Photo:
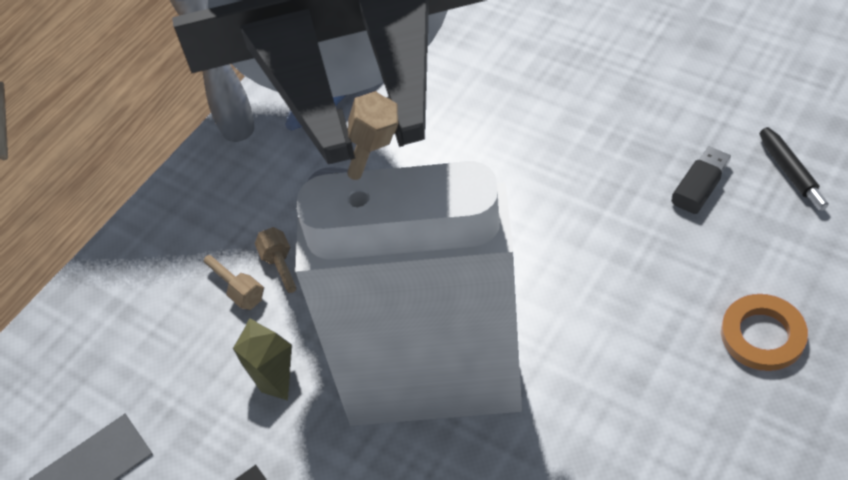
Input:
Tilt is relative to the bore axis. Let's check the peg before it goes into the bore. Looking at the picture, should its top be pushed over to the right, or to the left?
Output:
Left

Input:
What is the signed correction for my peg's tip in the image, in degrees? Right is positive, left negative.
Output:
18°

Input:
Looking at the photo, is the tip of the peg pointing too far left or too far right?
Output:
It's pointing too far left.

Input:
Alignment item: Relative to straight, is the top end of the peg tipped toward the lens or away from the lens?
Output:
The top end is tipped 10° toward the lens.

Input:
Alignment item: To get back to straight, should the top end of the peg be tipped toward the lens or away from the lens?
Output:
The top end should be tipped 10° away from the lens.

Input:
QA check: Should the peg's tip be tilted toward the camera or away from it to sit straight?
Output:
The tip should be tilted 10° toward the camera.
